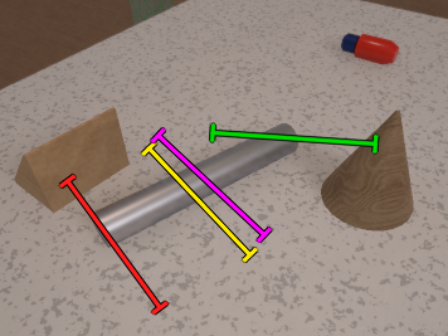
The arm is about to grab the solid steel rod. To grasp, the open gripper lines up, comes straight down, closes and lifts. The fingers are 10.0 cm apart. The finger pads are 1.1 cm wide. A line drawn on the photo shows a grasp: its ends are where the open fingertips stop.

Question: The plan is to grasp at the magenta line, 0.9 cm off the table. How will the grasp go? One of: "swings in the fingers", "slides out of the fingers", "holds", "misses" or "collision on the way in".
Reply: holds
